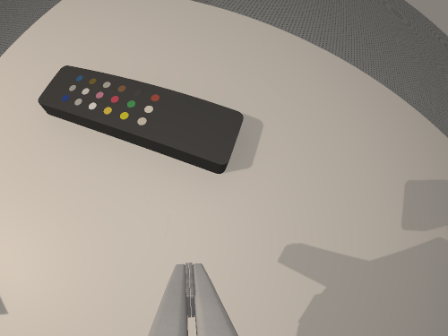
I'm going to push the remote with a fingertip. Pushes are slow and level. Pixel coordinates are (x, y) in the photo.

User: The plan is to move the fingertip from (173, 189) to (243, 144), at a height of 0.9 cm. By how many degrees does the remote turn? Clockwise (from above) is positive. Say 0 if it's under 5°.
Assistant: -13
